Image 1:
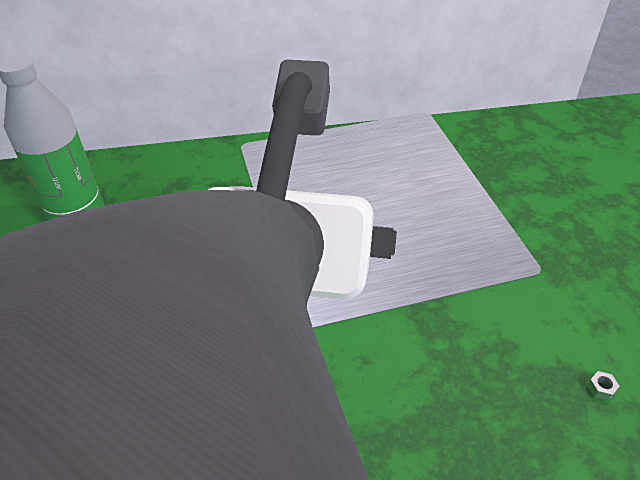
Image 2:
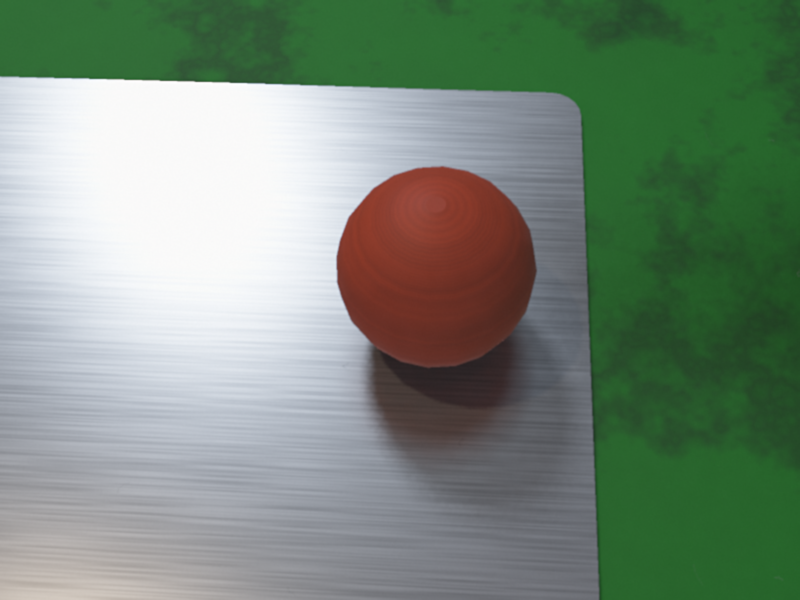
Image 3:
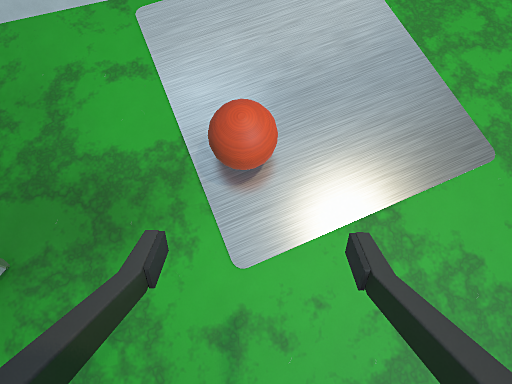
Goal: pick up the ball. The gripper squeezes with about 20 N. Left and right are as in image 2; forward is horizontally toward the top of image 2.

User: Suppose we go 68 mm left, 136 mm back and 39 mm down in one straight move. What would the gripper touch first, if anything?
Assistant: Nothing
